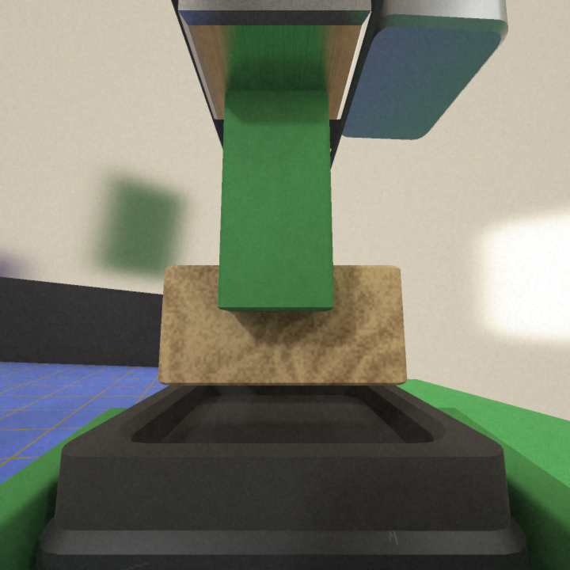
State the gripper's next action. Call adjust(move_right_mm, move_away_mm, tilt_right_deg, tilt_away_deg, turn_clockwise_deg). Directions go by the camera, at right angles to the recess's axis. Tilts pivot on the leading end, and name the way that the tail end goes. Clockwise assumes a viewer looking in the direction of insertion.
adjust(0.0, 0.0, 0, 0, 0)
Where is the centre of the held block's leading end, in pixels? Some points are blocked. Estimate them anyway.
(282, 364)
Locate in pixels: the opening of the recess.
(282, 391)
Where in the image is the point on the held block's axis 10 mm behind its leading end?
(282, 328)
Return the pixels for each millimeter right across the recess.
3.6
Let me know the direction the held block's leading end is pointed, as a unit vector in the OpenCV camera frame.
[0.00, 0.99, -0.13]
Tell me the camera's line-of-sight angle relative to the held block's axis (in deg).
81°
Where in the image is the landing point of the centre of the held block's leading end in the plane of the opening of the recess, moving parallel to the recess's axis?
(282, 391)
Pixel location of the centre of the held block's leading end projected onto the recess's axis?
(282, 364)
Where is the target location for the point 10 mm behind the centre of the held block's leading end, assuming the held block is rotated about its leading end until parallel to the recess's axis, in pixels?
(282, 328)
